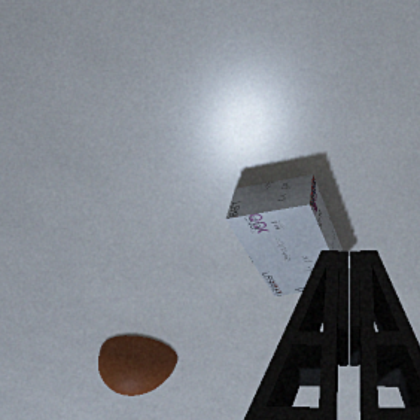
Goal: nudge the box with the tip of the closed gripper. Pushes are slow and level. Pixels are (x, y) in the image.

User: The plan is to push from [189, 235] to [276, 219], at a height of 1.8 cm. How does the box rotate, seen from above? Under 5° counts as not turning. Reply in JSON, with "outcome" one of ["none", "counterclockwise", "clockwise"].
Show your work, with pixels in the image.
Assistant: In the image, it goes mostly right.
The center of mass is at [292, 239]. Projected to the push's height, it's at [291, 246].
The push's line passes above the center of mass.
Pushing right, above the center of mass, turns it clockwise.
Answer: {"outcome": "clockwise"}
